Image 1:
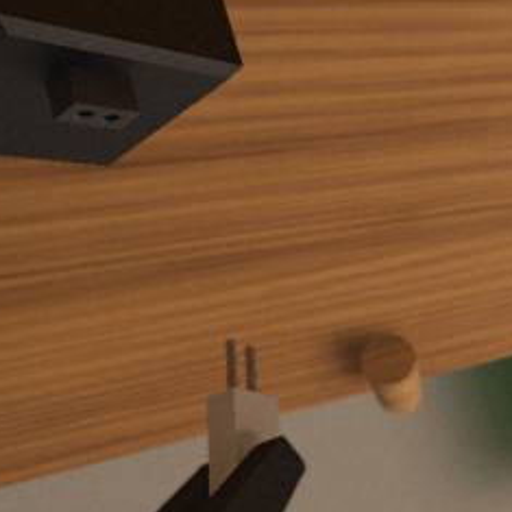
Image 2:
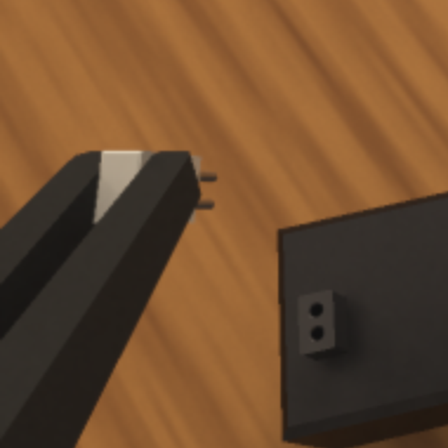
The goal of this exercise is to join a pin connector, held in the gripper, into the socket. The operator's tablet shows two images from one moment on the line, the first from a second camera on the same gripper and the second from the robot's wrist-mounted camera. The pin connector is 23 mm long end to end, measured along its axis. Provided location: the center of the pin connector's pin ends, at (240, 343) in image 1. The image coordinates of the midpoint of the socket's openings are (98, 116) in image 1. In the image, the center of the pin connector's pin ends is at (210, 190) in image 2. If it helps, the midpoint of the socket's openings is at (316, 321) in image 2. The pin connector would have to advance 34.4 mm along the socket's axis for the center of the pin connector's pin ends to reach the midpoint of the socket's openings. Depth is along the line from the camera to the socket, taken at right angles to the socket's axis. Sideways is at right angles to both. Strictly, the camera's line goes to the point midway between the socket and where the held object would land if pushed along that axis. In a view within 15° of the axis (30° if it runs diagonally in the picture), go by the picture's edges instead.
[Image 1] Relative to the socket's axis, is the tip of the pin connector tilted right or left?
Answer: Right
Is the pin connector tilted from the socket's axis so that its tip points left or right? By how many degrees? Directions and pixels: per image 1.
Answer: 11.2° right
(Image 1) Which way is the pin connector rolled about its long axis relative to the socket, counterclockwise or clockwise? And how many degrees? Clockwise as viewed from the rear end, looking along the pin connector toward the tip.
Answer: 12.6° clockwise
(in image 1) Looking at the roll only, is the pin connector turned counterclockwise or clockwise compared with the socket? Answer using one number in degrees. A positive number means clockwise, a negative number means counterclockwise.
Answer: 12.6
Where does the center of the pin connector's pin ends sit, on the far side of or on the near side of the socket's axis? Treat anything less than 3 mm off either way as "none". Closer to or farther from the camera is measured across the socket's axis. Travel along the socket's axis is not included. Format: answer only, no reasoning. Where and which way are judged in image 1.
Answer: Far side
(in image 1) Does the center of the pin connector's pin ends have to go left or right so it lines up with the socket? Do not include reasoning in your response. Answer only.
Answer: Left
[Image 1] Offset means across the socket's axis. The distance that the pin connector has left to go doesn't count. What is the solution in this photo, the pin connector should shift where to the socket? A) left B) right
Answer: A
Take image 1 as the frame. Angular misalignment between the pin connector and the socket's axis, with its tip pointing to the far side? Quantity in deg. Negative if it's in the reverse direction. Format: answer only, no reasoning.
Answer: 9.3
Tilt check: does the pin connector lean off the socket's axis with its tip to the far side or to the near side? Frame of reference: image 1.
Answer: Far side
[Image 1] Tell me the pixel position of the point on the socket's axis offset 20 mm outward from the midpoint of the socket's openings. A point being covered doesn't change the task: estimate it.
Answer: (136, 250)
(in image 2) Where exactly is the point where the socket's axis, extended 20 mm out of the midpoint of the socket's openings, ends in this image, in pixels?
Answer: (260, 297)
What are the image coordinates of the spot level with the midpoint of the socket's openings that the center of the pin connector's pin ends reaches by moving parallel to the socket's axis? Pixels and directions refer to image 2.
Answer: (313, 250)
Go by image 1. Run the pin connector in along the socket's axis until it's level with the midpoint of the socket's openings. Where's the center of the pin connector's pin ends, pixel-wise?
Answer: (177, 127)
